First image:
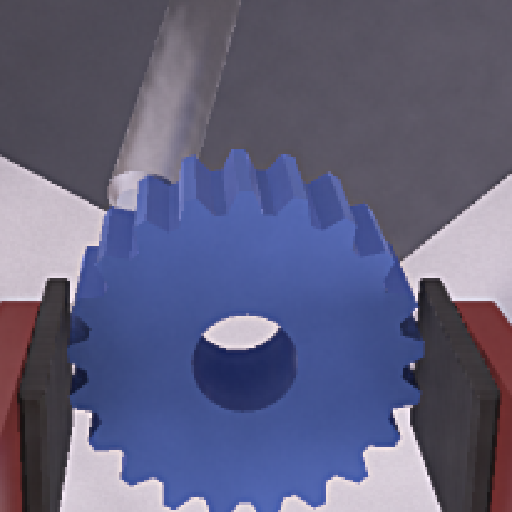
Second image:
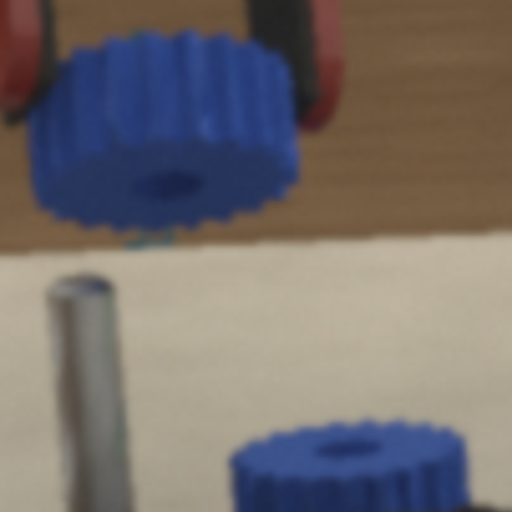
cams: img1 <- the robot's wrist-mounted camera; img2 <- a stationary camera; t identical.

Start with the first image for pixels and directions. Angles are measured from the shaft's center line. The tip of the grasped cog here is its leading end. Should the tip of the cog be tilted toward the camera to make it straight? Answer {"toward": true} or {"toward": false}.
{"toward": true}
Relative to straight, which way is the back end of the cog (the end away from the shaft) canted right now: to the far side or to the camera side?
Camera side
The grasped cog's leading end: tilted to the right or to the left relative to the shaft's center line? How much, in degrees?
left, 5°
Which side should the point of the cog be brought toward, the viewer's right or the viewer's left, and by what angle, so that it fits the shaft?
The viewer's right, 5°
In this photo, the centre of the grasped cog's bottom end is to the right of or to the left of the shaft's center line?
right
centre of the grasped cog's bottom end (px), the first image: (238, 305)
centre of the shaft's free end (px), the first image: (143, 208)
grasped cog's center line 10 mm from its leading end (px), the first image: (242, 346)
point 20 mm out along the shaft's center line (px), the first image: (98, 359)
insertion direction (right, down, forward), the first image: [0.20, -0.74, 0.65]
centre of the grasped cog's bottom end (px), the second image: (167, 186)
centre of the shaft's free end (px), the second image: (79, 279)
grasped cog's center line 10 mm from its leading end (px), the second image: (159, 111)
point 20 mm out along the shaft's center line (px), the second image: (65, 119)
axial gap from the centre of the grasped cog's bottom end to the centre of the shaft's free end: 1.02 cm
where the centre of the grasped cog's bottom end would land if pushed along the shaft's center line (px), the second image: (174, 266)
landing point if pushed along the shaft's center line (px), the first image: (254, 231)
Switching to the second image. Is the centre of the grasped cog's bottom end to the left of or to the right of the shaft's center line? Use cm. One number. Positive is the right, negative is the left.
1.15
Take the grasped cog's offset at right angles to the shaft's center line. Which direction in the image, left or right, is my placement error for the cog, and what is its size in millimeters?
Right, 11.5 mm
